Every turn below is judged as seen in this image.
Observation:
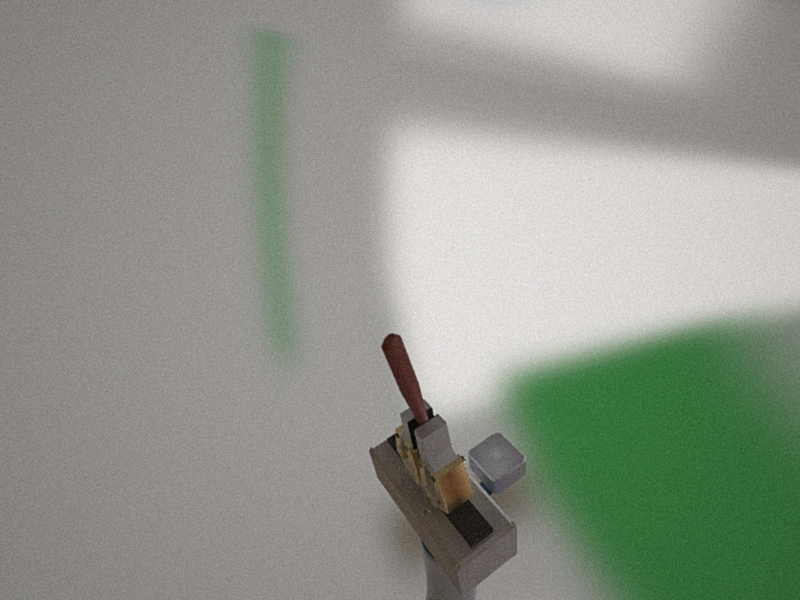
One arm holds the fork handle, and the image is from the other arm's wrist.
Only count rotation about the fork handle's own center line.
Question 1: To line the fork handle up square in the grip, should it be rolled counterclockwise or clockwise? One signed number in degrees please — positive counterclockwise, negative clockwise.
-17
